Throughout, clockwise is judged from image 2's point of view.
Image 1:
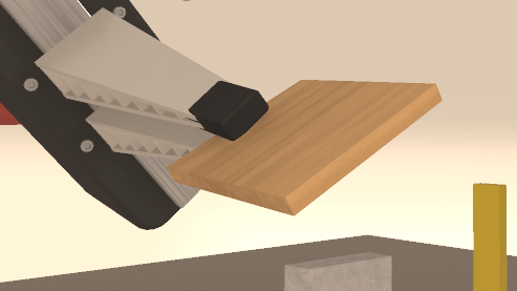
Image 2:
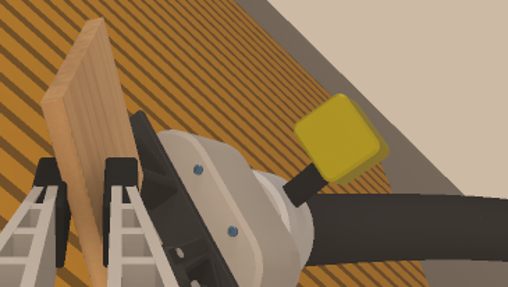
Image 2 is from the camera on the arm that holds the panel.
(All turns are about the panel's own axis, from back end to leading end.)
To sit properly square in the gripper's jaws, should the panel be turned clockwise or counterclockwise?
Clockwise
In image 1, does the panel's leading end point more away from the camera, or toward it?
Toward
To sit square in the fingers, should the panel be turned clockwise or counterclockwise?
Clockwise
